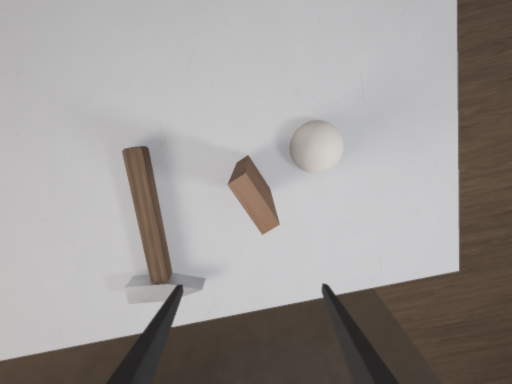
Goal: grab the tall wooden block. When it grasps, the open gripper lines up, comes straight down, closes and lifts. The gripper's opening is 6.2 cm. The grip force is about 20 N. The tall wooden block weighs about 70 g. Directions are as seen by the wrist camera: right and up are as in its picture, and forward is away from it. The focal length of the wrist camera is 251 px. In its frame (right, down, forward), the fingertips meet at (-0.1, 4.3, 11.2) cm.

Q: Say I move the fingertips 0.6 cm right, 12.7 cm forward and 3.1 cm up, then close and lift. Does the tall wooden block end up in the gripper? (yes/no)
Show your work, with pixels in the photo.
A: Open fingertips: (227, 204) and (292, 204)
Their height above the table: 9.4 cm
Way in: clear.
The fingers overlap it by 2.9 cm from their tips.
Width at the pads: 2.7 cm
Once gripped, the pads press on it head-on.
Weight: about 70 g
Center of mass: (253, 187), 1.1 cm horizontally from the middle of where it's gripped
The pads can hold that.
Answer: yes
